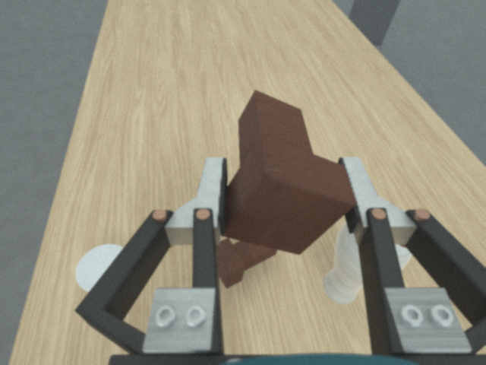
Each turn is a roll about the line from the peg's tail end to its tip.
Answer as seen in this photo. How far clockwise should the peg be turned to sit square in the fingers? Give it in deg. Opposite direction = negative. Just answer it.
-26.6

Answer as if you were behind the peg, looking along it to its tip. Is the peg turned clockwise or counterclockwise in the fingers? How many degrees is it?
26.6 degrees clockwise

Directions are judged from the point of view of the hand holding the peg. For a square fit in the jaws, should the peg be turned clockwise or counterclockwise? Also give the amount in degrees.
26.6 degrees counterclockwise
